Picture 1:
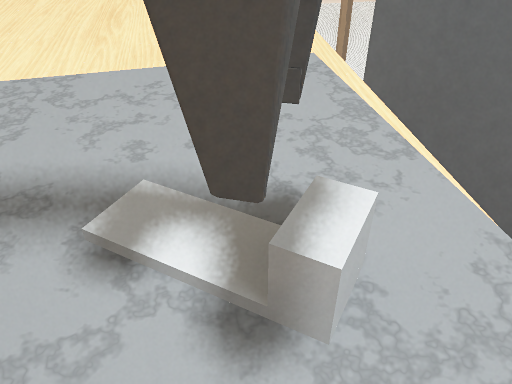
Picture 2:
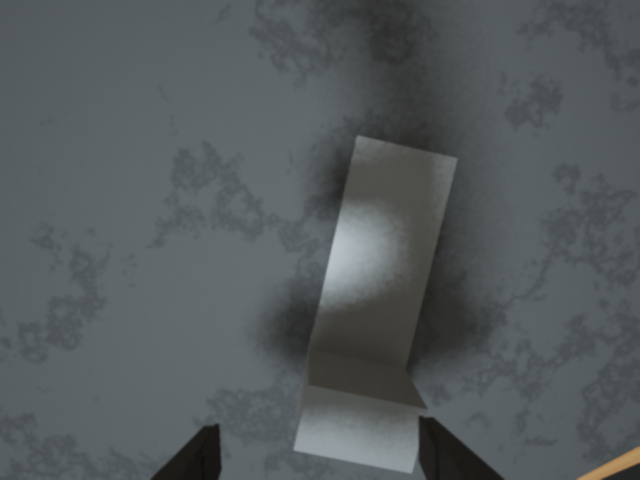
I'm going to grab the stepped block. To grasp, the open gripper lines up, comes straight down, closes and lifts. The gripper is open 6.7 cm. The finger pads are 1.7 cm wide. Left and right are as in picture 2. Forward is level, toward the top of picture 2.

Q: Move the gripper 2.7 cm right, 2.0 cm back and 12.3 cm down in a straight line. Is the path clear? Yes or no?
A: No
